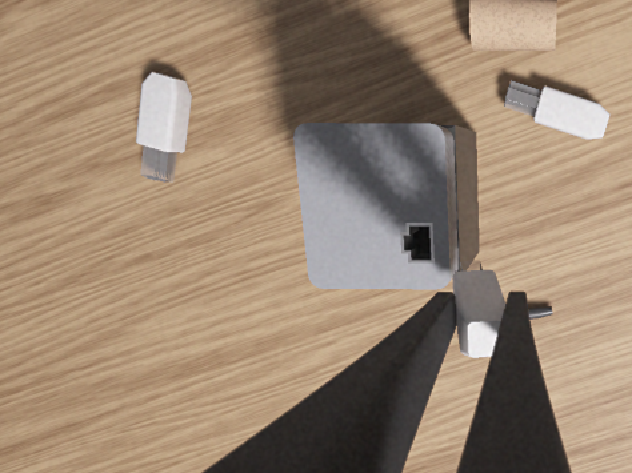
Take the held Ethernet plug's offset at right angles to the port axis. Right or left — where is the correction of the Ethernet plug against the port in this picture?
Left
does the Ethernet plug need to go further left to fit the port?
yes
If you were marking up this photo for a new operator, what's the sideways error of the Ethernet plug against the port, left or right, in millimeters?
Right, 17.8 mm
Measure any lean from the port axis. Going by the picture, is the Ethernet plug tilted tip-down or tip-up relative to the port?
tip-up
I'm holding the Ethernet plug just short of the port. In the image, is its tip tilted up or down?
Up
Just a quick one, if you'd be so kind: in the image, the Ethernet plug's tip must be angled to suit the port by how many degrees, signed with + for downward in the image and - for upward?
+10°
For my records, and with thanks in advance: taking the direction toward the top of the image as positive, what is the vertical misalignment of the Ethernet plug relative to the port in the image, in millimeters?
-11.1 mm
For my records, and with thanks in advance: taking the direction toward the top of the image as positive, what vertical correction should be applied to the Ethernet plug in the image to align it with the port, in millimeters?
+11.1 mm
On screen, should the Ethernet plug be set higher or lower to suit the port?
higher
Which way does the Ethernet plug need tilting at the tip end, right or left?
Right
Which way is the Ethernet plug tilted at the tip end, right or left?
Left
